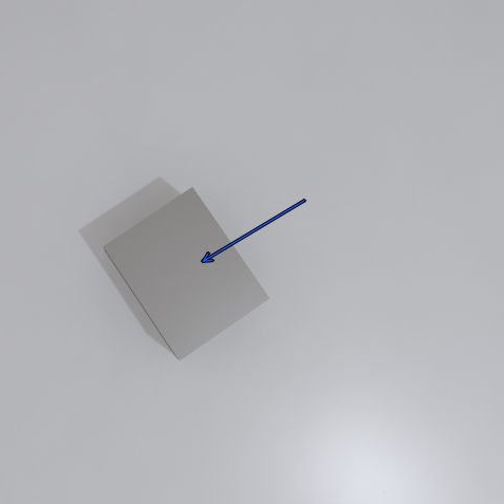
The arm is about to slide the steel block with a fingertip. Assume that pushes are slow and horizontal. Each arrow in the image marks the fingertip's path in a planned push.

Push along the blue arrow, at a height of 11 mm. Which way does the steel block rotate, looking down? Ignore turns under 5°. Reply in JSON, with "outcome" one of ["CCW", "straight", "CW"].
{"outcome": "straight"}
